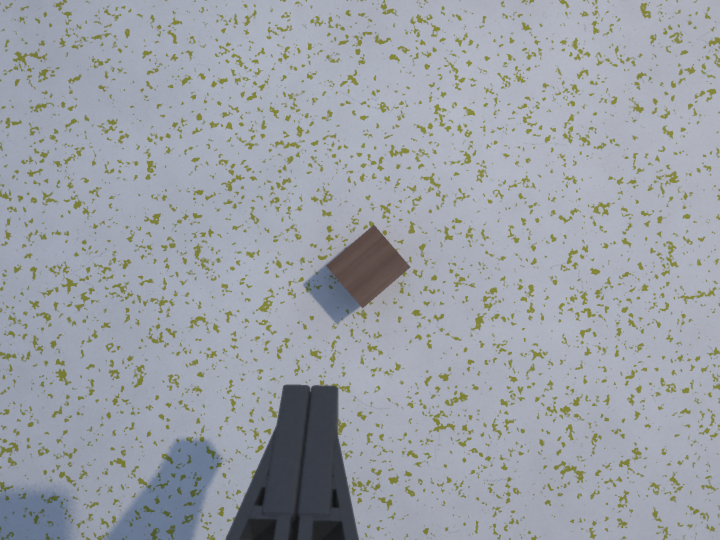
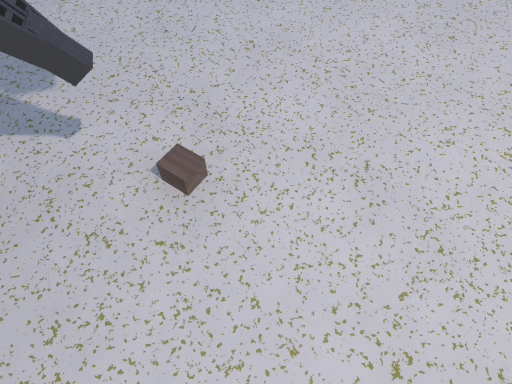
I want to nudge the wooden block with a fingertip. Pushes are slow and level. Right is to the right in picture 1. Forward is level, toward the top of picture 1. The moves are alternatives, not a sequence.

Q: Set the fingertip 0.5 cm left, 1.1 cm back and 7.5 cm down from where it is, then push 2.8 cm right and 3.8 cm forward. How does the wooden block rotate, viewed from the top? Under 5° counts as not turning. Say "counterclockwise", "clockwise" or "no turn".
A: counterclockwise

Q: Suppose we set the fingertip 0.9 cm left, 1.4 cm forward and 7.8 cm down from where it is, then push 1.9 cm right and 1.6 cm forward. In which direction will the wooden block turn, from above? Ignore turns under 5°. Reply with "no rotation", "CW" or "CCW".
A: no rotation

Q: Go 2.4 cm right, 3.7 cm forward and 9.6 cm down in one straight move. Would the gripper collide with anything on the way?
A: Yes

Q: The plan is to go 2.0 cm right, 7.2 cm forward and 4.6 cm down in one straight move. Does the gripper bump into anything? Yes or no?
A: No

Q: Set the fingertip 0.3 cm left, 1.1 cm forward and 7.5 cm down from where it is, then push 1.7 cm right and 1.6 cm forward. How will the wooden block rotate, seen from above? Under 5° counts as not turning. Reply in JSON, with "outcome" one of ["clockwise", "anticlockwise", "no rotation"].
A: {"outcome": "anticlockwise"}
